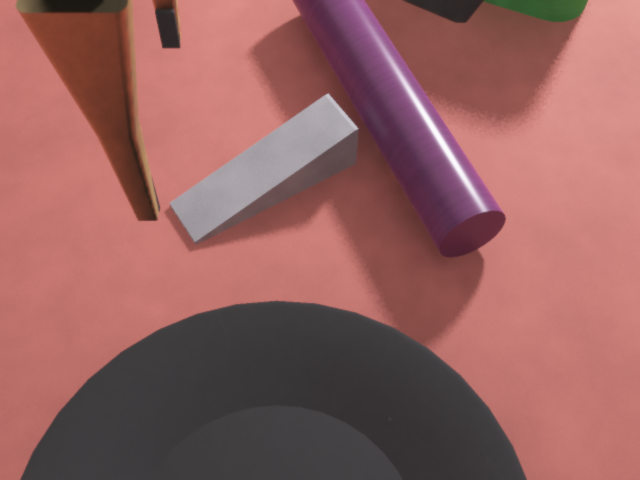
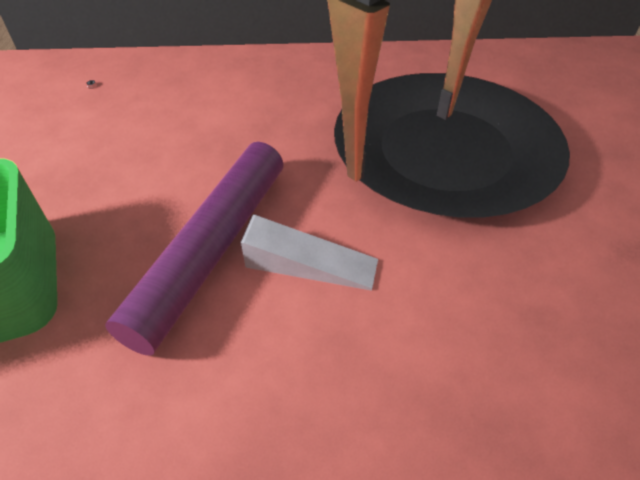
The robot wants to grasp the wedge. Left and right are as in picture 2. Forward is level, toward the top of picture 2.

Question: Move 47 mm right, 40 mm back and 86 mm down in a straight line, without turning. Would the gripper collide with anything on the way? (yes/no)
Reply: no
